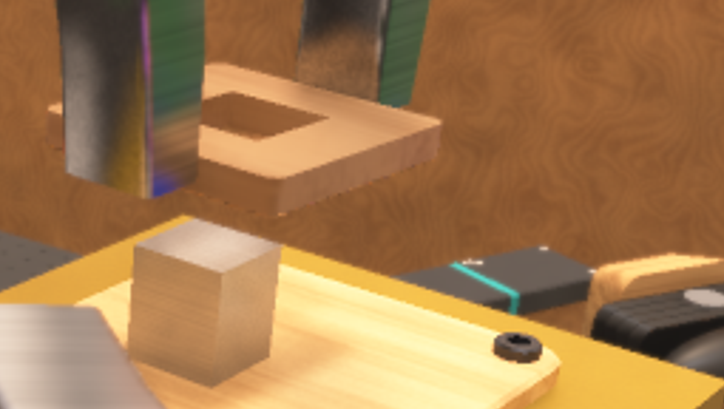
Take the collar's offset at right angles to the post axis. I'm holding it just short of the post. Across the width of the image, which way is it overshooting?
To the right.

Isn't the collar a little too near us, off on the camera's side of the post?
No

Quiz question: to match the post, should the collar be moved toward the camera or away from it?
Toward it
